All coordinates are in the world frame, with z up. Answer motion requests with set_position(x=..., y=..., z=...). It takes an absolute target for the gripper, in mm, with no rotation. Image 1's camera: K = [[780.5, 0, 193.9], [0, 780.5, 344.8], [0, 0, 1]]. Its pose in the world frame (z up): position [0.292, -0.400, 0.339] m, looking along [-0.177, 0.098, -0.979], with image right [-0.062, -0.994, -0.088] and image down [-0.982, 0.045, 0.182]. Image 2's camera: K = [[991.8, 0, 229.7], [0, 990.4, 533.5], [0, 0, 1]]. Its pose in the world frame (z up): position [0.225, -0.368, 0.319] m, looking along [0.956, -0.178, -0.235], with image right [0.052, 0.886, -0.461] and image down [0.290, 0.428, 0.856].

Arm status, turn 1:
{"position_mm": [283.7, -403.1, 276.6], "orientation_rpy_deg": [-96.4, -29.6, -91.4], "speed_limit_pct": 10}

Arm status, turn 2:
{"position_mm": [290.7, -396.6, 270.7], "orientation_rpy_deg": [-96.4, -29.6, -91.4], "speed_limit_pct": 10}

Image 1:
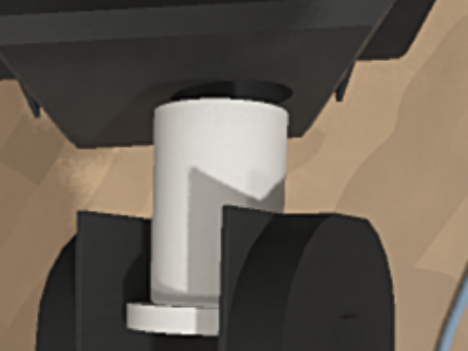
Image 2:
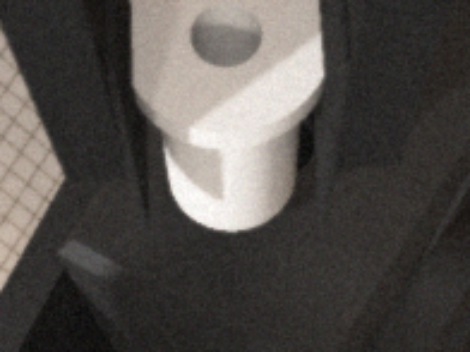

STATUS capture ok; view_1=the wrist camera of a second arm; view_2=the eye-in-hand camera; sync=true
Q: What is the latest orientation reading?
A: [-96.4, -29.6, -91.4]
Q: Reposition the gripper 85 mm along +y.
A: set_position(x=290.7, y=-311.6, z=270.7)
